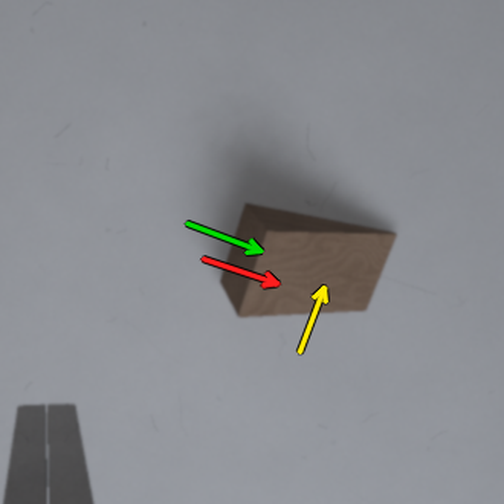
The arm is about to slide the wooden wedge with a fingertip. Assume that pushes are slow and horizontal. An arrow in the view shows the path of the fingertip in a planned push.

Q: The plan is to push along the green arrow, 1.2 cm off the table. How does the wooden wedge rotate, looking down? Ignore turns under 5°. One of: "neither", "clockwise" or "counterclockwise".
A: neither
